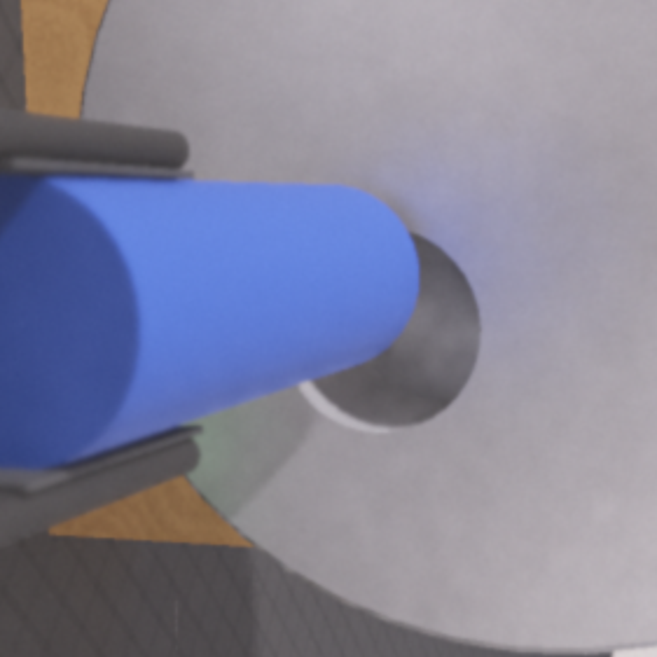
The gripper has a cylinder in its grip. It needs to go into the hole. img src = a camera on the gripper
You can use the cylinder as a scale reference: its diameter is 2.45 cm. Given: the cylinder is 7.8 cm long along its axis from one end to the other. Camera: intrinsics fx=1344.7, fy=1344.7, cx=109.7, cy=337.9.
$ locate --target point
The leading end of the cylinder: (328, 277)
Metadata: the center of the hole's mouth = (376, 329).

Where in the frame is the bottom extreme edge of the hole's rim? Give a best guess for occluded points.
(395, 431)

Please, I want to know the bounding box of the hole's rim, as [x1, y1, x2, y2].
[278, 226, 480, 431]

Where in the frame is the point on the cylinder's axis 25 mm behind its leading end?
(256, 287)

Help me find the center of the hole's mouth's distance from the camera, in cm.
18.4 cm

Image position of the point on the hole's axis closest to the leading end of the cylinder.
(366, 332)

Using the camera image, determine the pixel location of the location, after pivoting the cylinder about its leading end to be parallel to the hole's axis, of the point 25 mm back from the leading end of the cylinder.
(260, 285)

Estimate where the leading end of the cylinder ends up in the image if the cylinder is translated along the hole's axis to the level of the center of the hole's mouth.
(338, 275)

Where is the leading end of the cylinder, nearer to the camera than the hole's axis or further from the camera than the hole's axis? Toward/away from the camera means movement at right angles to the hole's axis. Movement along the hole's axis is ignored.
further

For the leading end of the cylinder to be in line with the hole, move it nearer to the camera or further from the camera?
nearer

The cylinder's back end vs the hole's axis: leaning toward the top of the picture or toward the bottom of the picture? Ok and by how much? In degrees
0 degrees

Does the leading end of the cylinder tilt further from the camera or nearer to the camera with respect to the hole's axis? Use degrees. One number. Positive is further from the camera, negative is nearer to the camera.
-1
